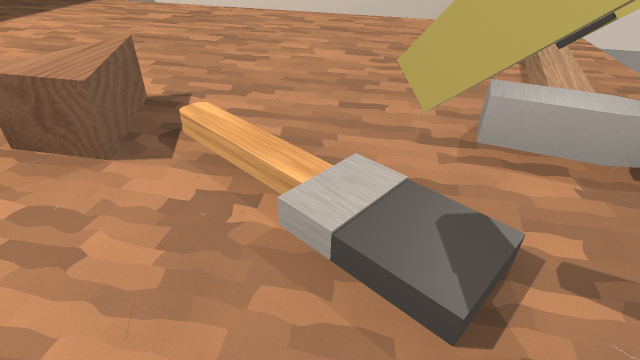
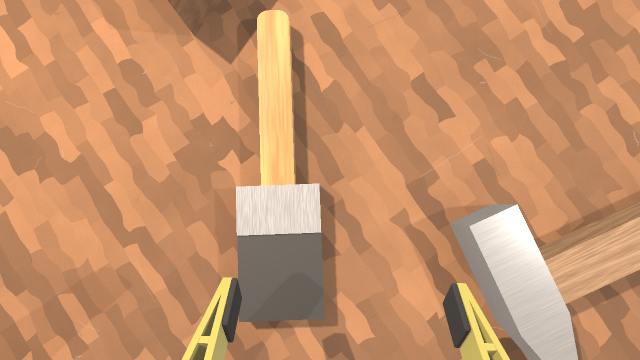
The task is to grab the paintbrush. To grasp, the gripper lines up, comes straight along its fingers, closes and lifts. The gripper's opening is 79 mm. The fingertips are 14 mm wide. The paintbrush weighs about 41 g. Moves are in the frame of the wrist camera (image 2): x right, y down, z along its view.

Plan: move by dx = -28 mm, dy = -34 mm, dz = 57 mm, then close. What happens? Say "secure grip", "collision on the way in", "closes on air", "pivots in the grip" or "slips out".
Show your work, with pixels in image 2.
Open fingertips: (213, 193) and (357, 197)
Their height above the table: 8 mm
Way in: clear.
The fingers overlap it by 13 mm from their tips.
Width at the pads: 45 mm
Once gripped, the pads press on it head-on.
Weight: about 41 g
Center of mass: (279, 190)
The pads can hold that.
Answer: secure grip

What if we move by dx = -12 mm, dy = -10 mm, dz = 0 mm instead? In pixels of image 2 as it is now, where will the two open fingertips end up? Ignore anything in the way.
(207, 260) and (414, 266)

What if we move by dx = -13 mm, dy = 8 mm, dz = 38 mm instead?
(232, 280) and (392, 284)

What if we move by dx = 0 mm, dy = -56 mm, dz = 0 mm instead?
(240, 141) and (446, 147)

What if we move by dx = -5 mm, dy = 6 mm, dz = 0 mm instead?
(226, 303) and (432, 308)

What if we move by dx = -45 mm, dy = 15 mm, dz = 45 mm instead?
(171, 289) and (325, 293)

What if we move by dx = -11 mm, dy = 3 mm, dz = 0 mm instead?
(210, 296) and (417, 301)

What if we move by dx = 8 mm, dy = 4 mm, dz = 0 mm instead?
(261, 299) and (467, 304)
